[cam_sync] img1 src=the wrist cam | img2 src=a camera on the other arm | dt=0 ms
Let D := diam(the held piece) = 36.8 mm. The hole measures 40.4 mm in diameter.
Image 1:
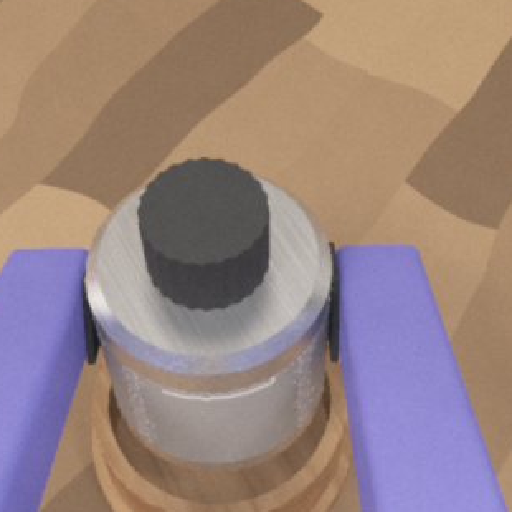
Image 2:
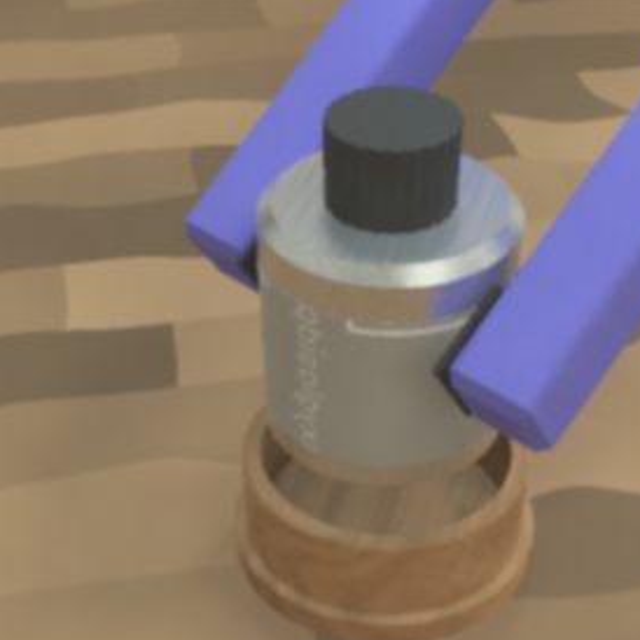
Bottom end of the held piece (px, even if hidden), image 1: (220, 377)
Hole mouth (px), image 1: (219, 395)
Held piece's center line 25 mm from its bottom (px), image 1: (212, 304)
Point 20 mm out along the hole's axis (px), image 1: (215, 343)
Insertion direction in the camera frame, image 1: [0.00, 0.57, 0.82]
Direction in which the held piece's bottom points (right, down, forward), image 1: [0.01, 0.58, 0.81]
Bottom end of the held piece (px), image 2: (383, 416)
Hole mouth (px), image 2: (386, 447)
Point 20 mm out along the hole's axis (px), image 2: (389, 345)
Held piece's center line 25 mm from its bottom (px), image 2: (387, 281)
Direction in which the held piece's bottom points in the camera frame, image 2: [-0.01, 0.72, 0.69]
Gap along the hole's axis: 6.5 mm
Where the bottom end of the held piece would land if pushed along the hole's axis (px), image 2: (382, 448)
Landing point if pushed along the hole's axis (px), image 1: (221, 393)

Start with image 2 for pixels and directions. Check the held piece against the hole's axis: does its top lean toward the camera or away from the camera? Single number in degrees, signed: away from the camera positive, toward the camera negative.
-1
